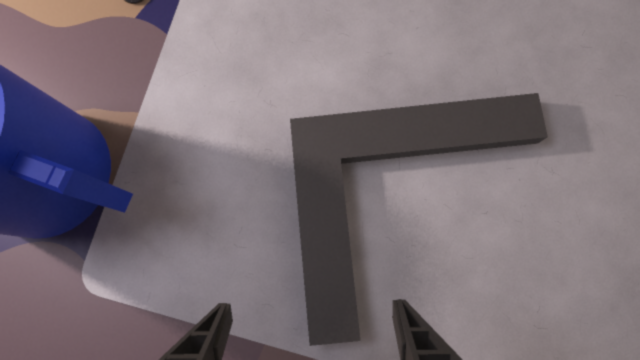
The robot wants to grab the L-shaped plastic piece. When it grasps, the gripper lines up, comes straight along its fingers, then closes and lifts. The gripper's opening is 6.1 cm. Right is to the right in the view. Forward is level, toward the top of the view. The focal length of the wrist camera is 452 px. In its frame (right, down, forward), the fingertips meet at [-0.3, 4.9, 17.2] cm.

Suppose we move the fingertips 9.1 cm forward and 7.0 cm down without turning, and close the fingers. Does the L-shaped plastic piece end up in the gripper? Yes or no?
No

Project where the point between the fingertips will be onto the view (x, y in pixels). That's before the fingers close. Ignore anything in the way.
[319, 137]

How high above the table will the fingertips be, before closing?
2.9 cm

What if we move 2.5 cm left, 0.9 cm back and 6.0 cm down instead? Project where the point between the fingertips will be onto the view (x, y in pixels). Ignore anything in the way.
[269, 321]

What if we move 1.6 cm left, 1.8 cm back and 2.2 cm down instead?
[275, 351]

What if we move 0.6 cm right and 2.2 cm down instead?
[327, 306]

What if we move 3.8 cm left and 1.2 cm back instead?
[210, 343]
